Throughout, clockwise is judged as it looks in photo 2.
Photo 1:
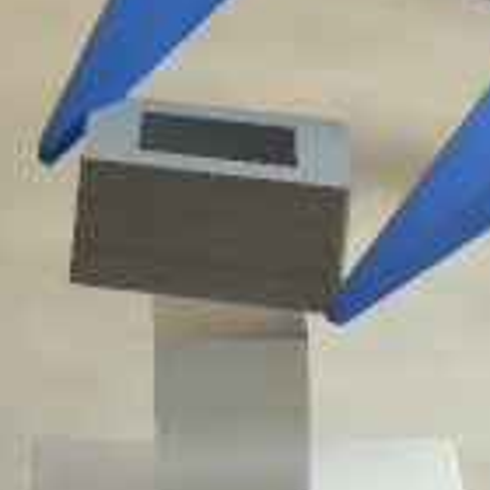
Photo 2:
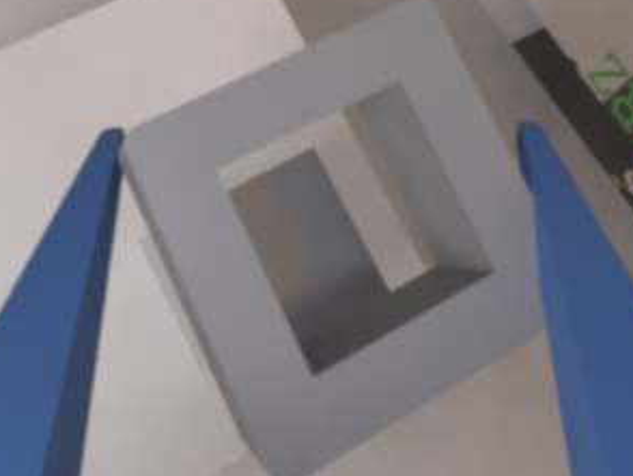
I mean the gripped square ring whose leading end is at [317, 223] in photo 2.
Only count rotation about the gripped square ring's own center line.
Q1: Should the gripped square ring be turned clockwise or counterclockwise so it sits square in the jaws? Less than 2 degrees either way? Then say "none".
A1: Clockwise
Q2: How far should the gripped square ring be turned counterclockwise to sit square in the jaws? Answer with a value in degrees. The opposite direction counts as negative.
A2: -26
